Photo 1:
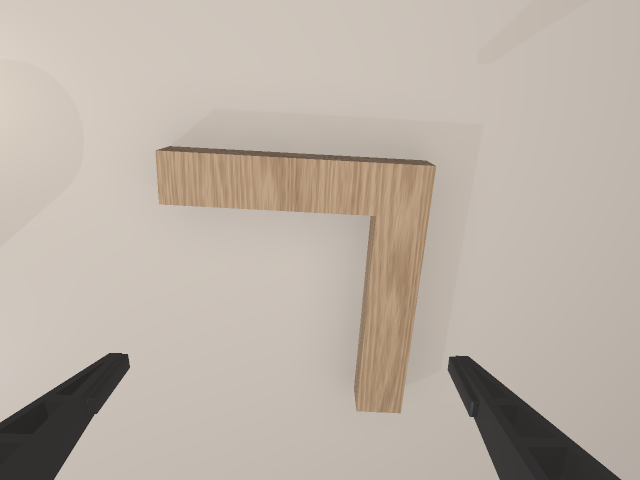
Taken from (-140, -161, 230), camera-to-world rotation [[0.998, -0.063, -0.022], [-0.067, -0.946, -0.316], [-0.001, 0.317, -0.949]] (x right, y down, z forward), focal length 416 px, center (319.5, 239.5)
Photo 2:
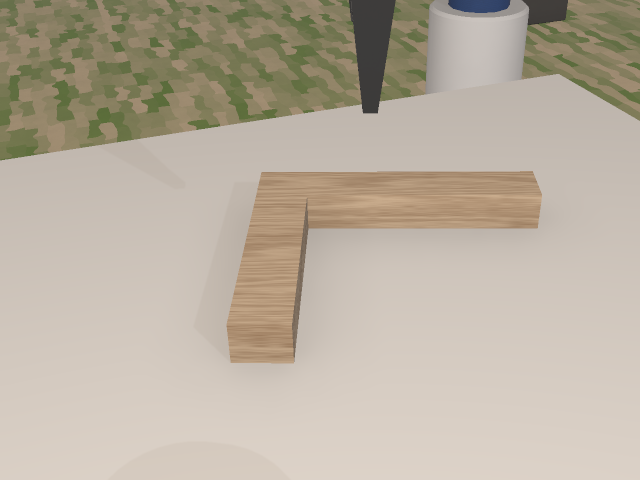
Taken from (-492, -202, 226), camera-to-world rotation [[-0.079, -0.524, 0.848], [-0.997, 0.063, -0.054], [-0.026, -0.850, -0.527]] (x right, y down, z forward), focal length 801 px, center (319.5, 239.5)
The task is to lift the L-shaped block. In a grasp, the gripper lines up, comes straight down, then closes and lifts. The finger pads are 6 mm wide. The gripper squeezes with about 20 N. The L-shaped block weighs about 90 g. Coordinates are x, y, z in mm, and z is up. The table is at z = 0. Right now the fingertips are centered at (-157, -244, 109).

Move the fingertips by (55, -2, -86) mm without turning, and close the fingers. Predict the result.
The fingers miss it, and close on air.

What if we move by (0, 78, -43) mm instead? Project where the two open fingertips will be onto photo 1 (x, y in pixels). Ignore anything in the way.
(135, 117) and (421, 120)

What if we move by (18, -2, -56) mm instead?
(219, 291) and (450, 293)

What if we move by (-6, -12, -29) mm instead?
(152, 345) and (413, 347)

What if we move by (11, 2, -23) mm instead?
(183, 318) and (459, 320)
